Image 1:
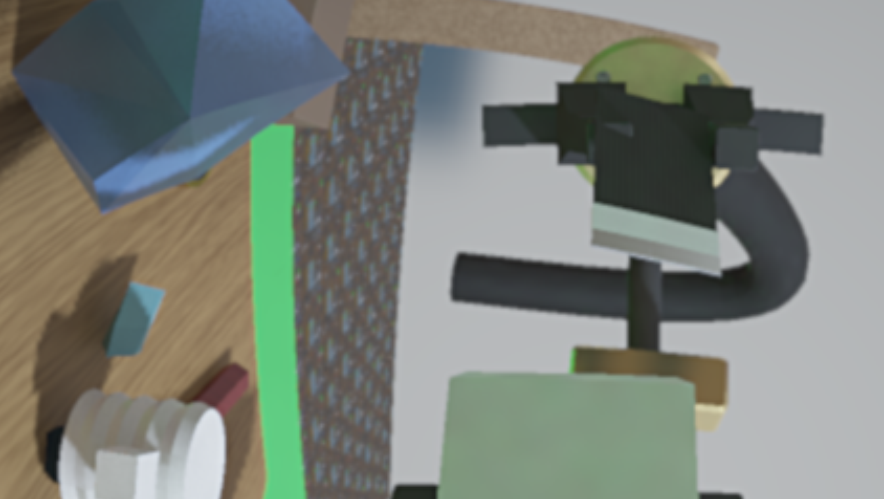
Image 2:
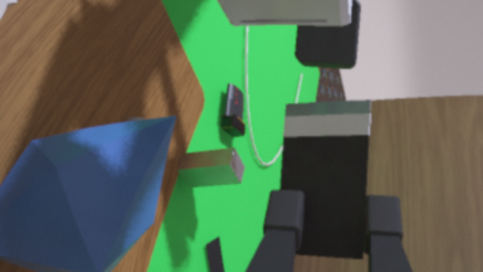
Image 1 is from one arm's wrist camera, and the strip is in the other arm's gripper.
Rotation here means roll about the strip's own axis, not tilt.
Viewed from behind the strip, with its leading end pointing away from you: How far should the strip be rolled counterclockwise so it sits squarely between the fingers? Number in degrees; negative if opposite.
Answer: -19.2
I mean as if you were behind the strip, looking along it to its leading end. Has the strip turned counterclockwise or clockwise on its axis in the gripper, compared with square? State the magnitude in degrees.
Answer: 19.2° counterclockwise
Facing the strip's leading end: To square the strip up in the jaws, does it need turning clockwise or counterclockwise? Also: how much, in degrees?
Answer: 19.2° counterclockwise
